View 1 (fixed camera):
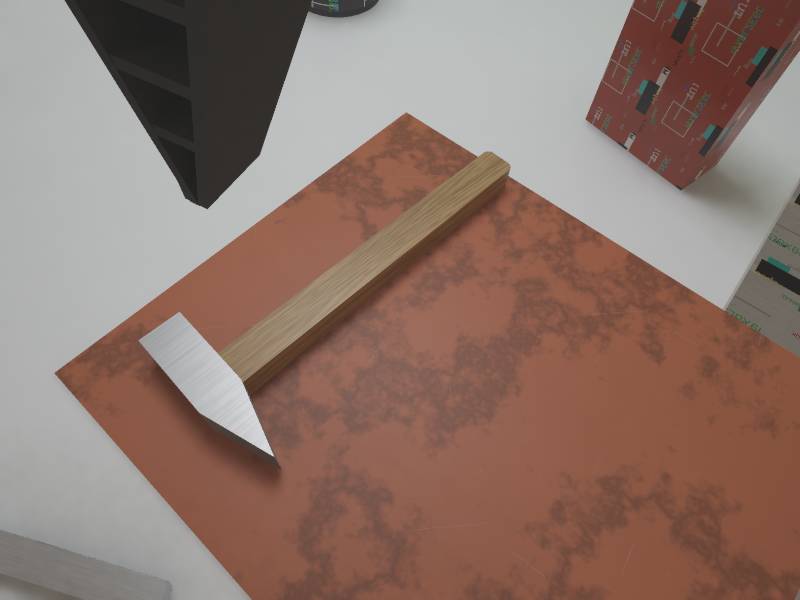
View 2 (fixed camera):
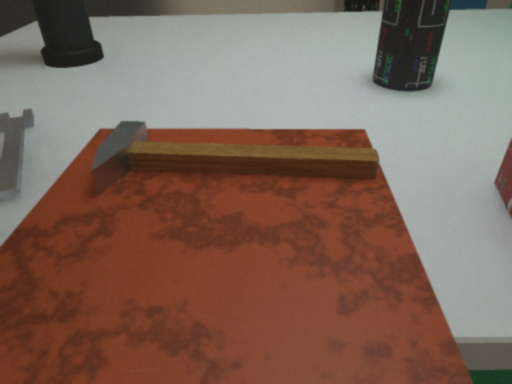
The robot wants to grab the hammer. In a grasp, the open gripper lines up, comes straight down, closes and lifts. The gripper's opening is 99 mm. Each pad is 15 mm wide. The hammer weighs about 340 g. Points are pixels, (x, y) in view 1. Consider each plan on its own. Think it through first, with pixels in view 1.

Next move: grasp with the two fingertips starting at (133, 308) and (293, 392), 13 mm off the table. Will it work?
Way in: clear.
The fingers overlap it by 10 mm from their tips.
Width at the pads: 56 mm
Once gripped, the pads press on it about 15° from head-on.
Weight: about 340 g
Center of mass: (235, 365), 15 mm horizontally from the middle of where it's gripped
The pads can hold that.
Answer: Yes

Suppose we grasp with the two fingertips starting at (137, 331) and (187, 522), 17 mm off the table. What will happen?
Way in: clear.
The fingers overlap it by 6 mm from their tips.
They meet a corner or a slope.
That's too steep for friction to hold.
Answer: It slips out as the fingers close.

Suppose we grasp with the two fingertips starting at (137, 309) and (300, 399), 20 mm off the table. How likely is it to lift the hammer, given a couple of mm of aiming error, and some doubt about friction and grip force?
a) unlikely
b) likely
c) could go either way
Way in: clear.
The fingers overlap it by 3 mm from their tips.
They meet a corner or a slope.
That's too steep for friction to hold.
Answer: a

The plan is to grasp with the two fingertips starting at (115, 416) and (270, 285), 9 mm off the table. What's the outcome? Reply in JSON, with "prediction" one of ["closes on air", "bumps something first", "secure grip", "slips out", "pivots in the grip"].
Way in: clear.
The fingers overlap it by 14 mm from their tips.
Width at the pads: 24 mm
Once gripped, the pads press on it head-on.
Weight: about 340 g
Center of mass: (235, 365), 26 mm horizontally from the middle of where it's gripped
The pads can hold that.
Answer: {"prediction": "secure grip"}

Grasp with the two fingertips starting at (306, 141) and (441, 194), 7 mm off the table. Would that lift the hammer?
Way in: a finger hits the hammer at (438, 191).
Answer: No

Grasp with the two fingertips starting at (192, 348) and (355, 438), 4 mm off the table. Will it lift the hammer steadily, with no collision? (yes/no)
Way in: a finger hits the hammer at (169, 341).
Answer: no
